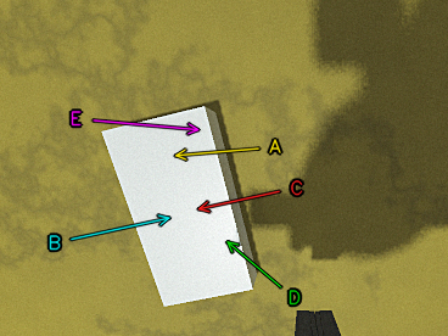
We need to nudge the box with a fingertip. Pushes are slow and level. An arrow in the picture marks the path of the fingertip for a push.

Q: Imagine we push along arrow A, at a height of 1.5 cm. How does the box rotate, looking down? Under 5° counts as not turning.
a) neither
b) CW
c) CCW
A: c
